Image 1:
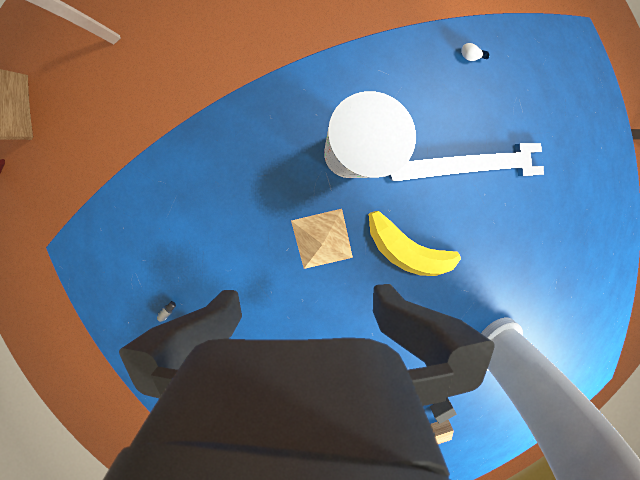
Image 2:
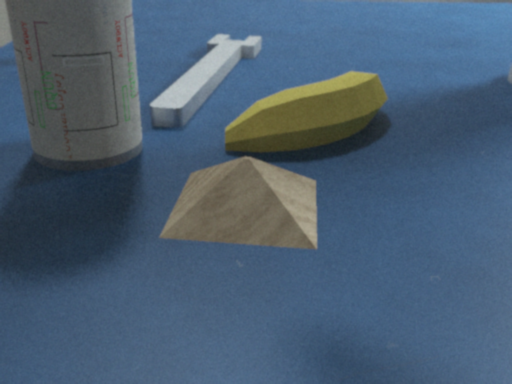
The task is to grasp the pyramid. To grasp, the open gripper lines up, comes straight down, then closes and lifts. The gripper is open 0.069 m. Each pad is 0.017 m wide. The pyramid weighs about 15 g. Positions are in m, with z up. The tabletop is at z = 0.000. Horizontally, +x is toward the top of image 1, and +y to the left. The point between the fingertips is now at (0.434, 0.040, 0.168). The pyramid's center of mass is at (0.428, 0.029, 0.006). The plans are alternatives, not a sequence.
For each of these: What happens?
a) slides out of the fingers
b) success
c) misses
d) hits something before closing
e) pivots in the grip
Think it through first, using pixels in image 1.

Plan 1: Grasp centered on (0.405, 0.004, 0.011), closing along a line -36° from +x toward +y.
Open fingertips: (327, 285) and (364, 236)
Their height above the table: 0.011 m
Way in: a finger hits the banana at (376, 235).
Answer: d

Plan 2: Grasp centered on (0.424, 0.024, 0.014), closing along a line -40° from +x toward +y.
Open fingertips: (306, 269) and (347, 221)
Their height above the table: 0.014 m
Way in: clear.
The fingers overlap it by 0.008 m from their tips.
They meet a corner or a slope.
That's too steep for friction to hold.
Answer: a
